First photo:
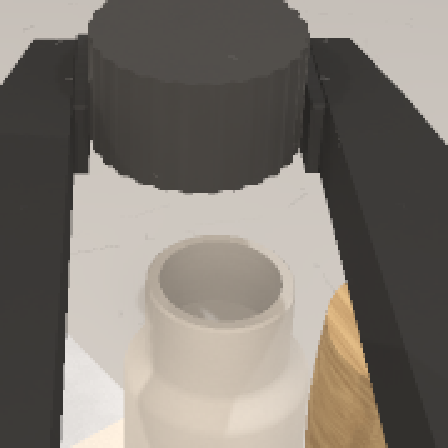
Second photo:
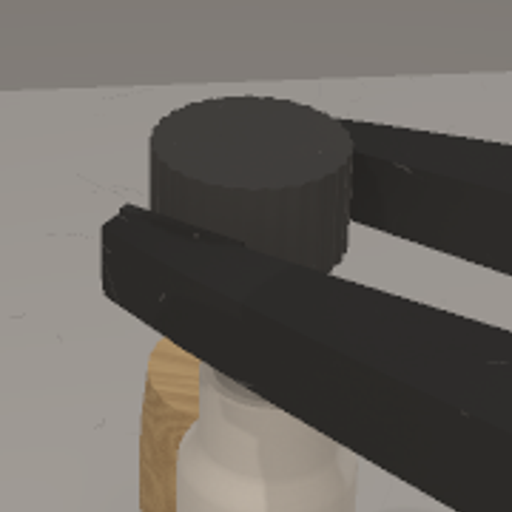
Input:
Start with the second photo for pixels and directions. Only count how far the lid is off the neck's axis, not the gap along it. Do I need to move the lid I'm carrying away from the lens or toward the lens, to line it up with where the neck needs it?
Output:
I need to move it away from the lens.
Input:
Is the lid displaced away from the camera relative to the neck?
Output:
No
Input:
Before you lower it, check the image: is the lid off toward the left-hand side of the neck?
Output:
Yes
